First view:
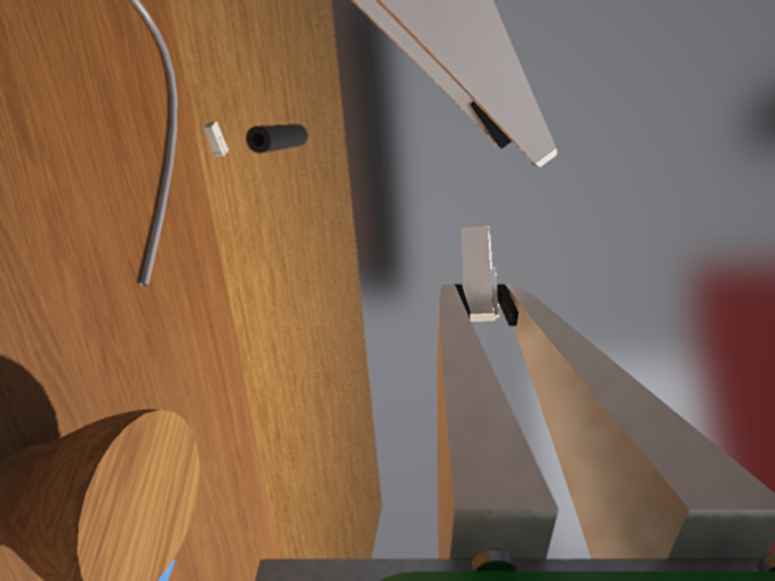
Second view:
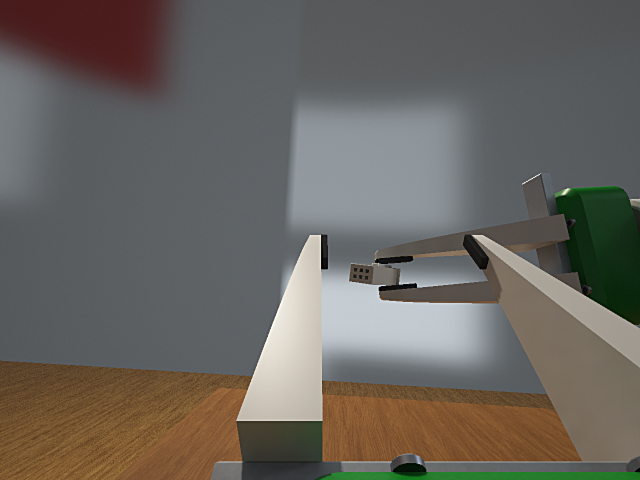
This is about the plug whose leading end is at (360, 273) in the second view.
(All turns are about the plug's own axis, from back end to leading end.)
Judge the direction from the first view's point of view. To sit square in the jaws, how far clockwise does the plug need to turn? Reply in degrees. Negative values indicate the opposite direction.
15.0

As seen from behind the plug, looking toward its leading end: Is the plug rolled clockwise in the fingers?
No
